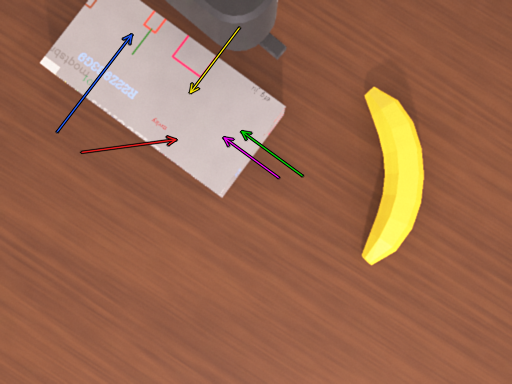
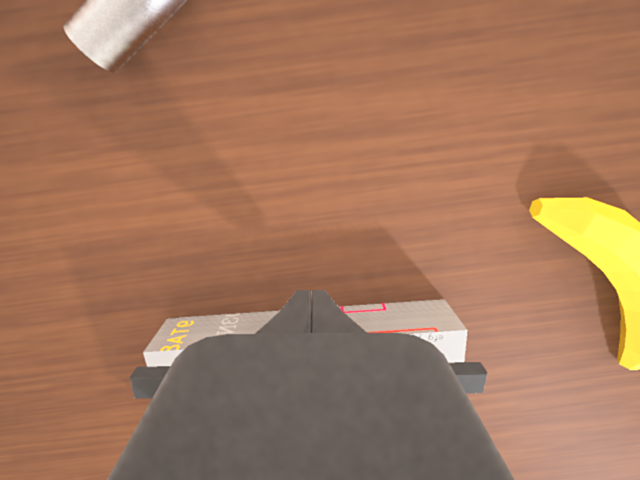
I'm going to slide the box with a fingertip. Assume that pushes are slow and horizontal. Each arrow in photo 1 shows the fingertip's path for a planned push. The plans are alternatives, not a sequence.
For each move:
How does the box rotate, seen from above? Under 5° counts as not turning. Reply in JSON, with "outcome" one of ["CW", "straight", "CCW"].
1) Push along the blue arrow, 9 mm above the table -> {"outcome": "CW"}
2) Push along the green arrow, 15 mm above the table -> {"outcome": "straight"}
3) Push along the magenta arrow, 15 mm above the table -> {"outcome": "straight"}
